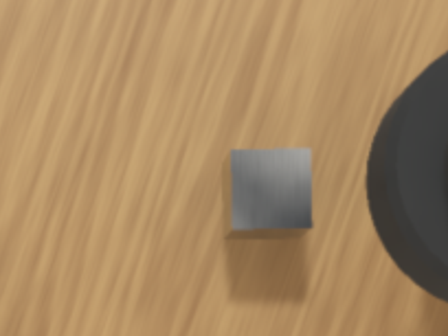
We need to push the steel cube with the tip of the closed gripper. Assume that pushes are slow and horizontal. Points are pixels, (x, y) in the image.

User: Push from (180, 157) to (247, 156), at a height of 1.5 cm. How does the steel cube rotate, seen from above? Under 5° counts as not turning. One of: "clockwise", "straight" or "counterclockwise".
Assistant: clockwise
